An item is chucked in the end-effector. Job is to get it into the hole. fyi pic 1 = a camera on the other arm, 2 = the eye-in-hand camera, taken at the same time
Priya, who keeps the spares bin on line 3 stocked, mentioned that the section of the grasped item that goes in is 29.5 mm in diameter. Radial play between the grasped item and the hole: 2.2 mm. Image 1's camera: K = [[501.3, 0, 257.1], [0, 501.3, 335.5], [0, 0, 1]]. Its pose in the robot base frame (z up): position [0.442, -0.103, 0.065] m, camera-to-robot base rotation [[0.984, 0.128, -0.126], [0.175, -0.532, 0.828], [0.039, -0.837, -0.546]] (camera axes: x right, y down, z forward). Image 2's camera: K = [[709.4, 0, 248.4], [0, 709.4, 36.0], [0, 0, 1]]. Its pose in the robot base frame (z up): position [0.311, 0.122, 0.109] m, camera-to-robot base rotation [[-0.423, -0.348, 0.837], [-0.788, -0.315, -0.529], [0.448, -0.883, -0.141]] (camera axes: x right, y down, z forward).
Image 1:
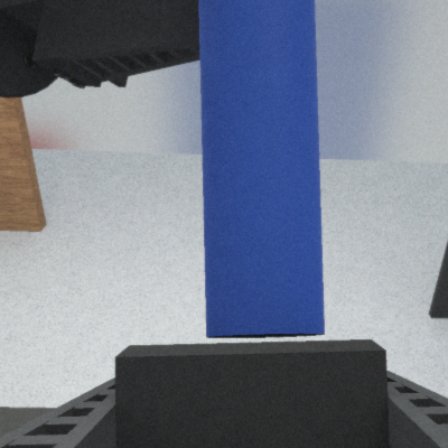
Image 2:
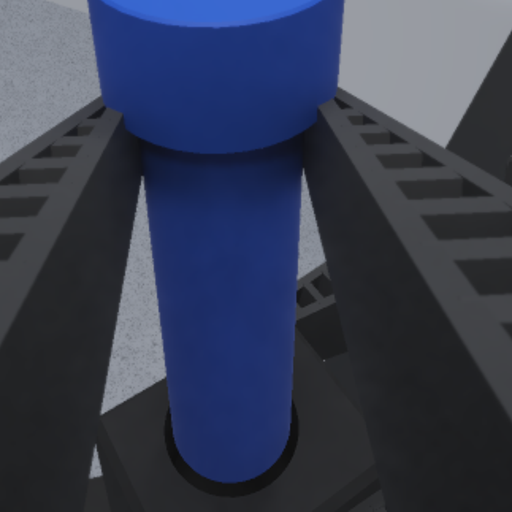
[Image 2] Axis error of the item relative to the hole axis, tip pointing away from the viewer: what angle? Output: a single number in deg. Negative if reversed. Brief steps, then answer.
If it were straight, the item would be seen about 29° from end-on
It's seen about 29° from end-on
Its tail end leans 29 - 29 = 0°
Answer: 0
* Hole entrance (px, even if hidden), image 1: (265, 344)
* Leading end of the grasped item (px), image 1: (265, 336)
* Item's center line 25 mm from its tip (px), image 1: (262, 236)
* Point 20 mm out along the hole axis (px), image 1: (263, 264)
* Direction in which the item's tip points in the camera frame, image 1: [0.03, 1.00, -0.03]
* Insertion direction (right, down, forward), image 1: [0.03, 1.00, -0.03]
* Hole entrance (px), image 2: (231, 424)
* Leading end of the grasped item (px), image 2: (231, 420)
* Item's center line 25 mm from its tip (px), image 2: (229, 360)
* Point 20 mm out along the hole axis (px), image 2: (230, 378)
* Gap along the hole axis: 2.0 mm
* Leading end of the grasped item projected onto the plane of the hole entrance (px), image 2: (231, 424)
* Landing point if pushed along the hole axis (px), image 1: (265, 344)
